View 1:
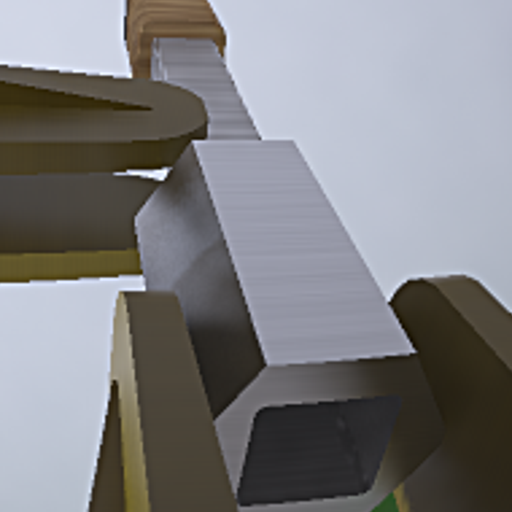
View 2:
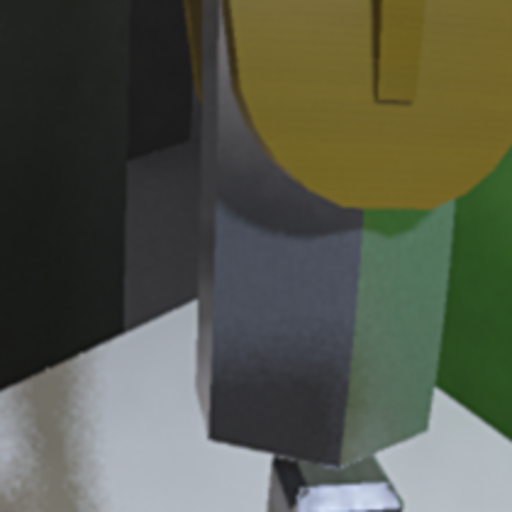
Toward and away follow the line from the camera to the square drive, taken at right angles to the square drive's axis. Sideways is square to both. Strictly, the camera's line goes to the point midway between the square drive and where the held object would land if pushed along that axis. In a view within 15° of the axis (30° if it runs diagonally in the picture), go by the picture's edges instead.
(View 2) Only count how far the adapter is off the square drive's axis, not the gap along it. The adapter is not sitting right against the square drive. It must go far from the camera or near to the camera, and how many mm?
Far from the camera, by 3 mm.
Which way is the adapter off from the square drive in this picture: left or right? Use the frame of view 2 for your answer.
left
